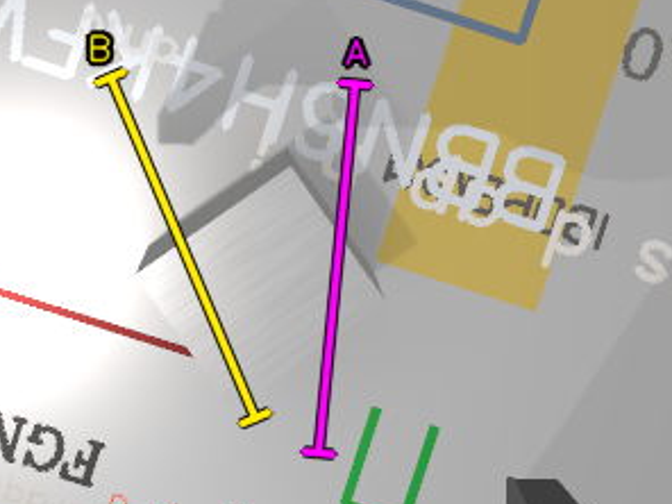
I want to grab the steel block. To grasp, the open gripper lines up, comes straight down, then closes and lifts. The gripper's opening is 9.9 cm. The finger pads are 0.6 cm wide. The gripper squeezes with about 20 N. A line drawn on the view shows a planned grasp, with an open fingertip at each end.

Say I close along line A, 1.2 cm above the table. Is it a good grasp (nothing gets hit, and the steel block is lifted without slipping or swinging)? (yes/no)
no
